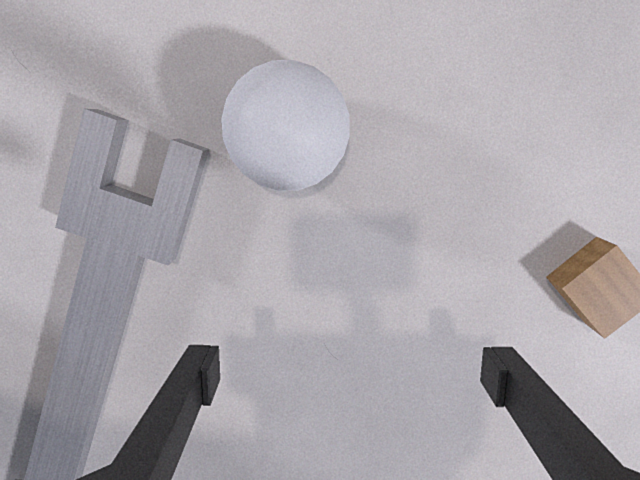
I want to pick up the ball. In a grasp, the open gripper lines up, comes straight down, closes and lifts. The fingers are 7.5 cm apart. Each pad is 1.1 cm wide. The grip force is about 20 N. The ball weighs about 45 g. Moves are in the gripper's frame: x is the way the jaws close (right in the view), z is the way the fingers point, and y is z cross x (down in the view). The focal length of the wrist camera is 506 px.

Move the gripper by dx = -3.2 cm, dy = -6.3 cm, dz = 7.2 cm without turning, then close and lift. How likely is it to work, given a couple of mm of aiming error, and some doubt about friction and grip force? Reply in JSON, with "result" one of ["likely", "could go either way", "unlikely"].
{"result": "could go either way"}
